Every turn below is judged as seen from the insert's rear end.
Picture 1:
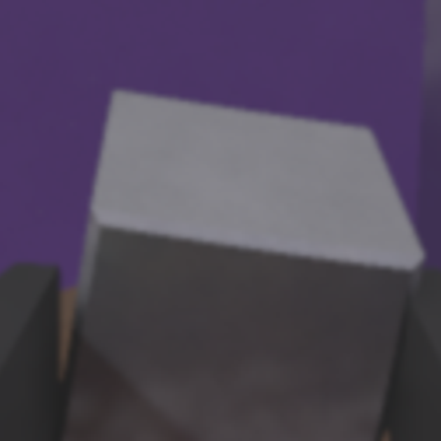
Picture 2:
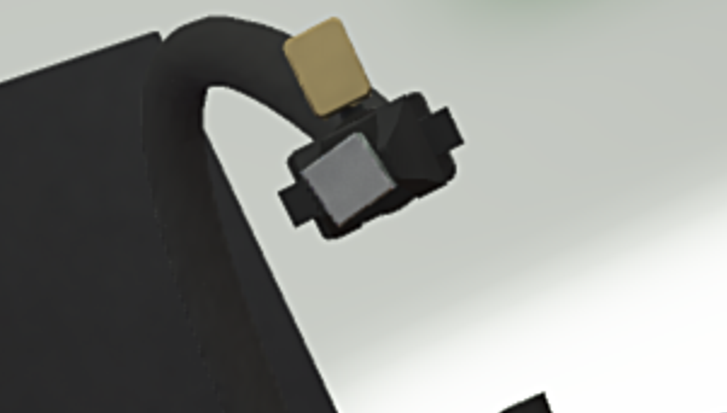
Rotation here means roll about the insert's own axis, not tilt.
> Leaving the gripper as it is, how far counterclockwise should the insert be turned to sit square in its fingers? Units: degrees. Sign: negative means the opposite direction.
9
